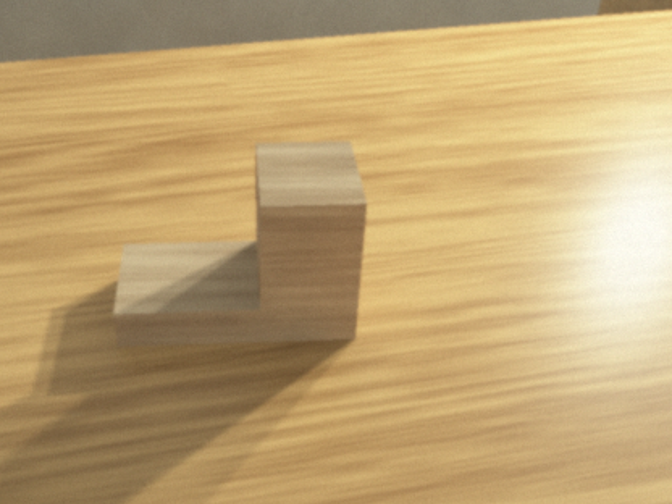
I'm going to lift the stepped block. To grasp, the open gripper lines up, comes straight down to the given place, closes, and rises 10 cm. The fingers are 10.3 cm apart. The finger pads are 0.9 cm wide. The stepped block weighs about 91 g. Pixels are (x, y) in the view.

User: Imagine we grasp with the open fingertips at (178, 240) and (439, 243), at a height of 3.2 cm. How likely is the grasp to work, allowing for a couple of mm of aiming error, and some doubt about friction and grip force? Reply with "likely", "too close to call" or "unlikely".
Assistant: likely
